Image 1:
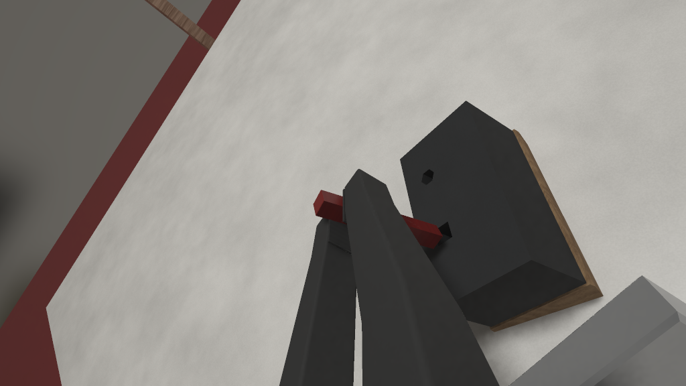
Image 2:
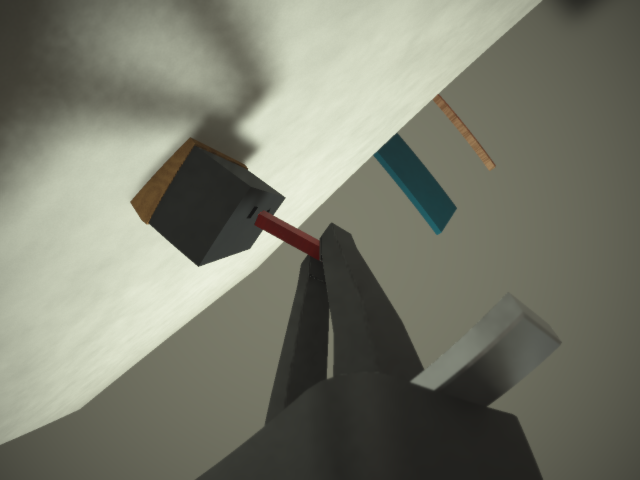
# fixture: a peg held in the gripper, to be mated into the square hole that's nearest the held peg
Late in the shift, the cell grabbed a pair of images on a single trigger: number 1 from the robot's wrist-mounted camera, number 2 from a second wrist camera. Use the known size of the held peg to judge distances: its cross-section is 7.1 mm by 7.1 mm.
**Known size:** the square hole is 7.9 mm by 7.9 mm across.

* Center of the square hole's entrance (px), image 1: [443, 233]
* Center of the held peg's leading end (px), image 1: [435, 237]
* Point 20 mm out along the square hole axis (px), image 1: [408, 220]
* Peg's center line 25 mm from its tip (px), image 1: [384, 222]
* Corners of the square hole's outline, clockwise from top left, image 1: [434, 230], [447, 221], [452, 236], [438, 246]
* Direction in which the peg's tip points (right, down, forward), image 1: [0.88, 0.27, 0.39]
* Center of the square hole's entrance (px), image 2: [252, 212]
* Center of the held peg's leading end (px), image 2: [258, 217]
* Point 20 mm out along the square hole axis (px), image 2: [281, 234]
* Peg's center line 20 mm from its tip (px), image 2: [291, 235]
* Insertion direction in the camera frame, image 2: [-0.80, -0.59, 0.02]
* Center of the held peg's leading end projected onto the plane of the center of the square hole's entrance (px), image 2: [251, 211]
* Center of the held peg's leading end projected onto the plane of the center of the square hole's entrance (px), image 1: [443, 240]
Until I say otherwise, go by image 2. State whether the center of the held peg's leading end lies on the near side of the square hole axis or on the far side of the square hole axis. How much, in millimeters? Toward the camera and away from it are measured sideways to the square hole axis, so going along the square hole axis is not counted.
3.2 mm to the near side
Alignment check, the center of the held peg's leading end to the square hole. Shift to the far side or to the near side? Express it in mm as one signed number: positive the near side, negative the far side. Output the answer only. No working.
-3.2
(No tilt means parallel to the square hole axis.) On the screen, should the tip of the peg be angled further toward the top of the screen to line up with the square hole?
Yes
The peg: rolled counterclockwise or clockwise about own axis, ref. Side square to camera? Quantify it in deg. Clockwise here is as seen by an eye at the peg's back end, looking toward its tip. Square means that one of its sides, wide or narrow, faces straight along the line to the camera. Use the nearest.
Hard to tell from this view: probably between 15.0° counterclockwise and 51.0° counterclockwise. I'd look again from closer, or from another side.
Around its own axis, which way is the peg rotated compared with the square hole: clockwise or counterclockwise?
Counterclockwise
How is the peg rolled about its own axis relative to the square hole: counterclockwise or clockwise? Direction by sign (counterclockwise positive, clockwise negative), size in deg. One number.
16.7
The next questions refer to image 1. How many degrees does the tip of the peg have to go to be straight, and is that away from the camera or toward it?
7.0°, away from the camera
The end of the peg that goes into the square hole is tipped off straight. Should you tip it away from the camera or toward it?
away
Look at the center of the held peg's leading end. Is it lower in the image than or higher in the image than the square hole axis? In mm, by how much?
2.6 mm lower
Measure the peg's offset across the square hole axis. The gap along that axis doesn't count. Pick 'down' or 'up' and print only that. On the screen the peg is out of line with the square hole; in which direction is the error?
down
